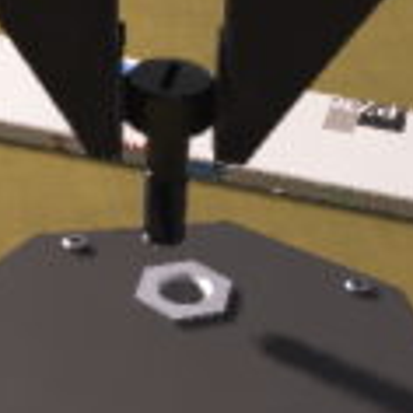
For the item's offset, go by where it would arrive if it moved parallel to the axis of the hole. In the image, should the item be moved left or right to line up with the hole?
Right
